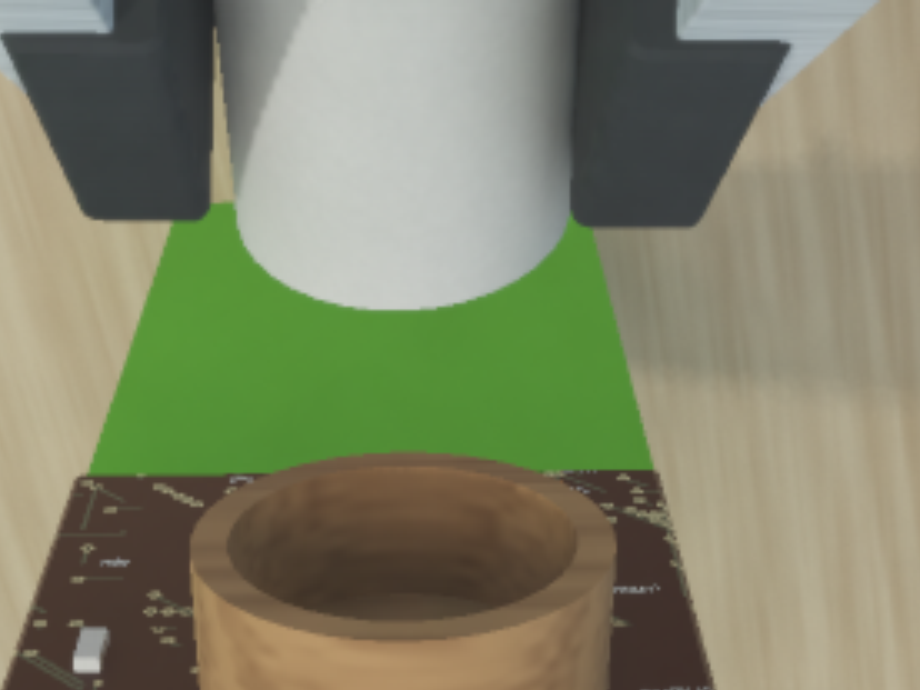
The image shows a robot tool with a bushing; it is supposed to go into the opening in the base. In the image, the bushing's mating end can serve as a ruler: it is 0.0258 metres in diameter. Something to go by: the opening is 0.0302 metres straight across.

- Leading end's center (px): (402, 203)
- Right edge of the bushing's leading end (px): (569, 198)
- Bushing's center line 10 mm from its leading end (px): (399, 87)
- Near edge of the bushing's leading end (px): (404, 310)
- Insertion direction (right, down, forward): [0.02, 0.83, 0.55]
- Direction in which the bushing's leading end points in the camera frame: [0.05, 0.61, 0.79]
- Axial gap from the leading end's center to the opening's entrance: 29.0 mm
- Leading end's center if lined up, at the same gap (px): (399, 200)
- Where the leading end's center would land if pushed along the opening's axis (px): (404, 542)
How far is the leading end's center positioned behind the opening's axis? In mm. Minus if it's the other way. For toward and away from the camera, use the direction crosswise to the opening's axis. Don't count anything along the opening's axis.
-0.9
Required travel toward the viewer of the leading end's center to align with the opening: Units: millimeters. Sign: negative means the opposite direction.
-0.9
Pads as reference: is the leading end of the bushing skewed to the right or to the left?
Right
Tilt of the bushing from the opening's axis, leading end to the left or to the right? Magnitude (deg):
Right, 1°
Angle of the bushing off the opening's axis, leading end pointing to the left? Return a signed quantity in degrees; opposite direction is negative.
-1
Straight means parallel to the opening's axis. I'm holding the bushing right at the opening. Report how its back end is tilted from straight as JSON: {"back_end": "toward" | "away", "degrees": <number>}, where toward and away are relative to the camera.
{"back_end": "toward", "degrees": 19}
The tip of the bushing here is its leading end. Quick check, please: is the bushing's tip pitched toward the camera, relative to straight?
No
